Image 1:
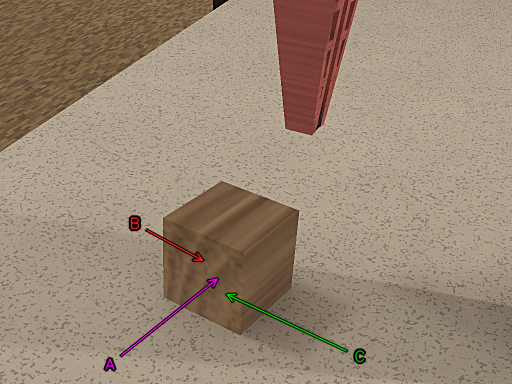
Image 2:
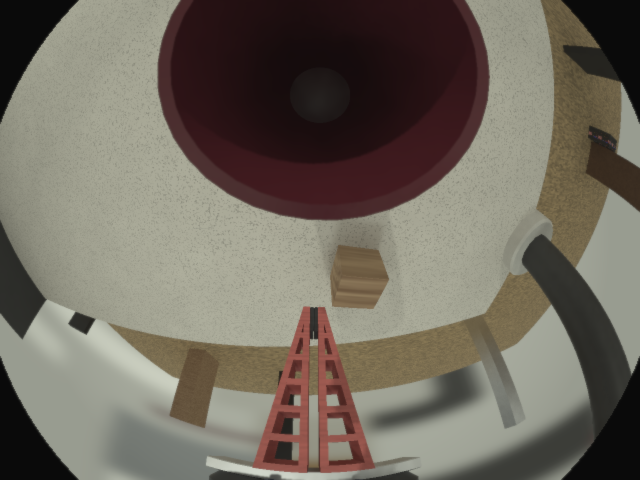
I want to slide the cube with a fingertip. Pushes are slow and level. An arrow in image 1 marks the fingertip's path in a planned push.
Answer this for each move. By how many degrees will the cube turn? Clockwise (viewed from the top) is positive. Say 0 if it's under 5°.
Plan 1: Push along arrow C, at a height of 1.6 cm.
19
